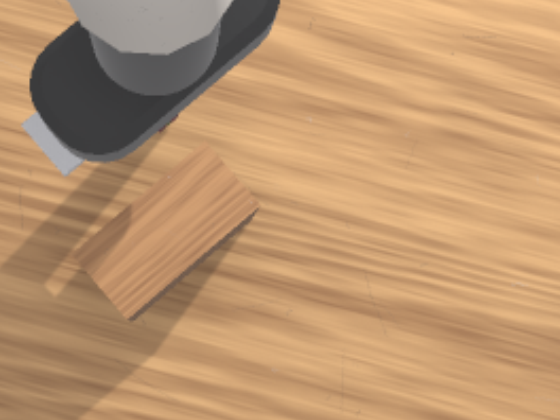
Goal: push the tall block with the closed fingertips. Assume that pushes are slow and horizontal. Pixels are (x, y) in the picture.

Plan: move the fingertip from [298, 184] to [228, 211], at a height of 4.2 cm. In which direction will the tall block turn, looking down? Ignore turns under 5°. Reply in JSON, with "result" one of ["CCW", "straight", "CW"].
{"result": "straight"}
